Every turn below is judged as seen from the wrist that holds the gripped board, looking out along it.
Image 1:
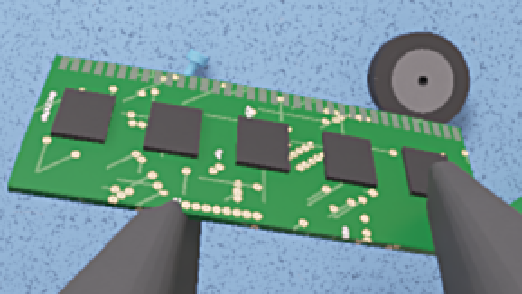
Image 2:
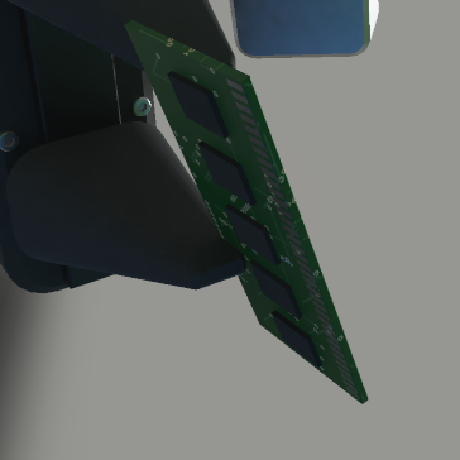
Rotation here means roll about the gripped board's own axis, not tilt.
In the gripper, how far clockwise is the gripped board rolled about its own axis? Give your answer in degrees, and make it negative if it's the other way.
18
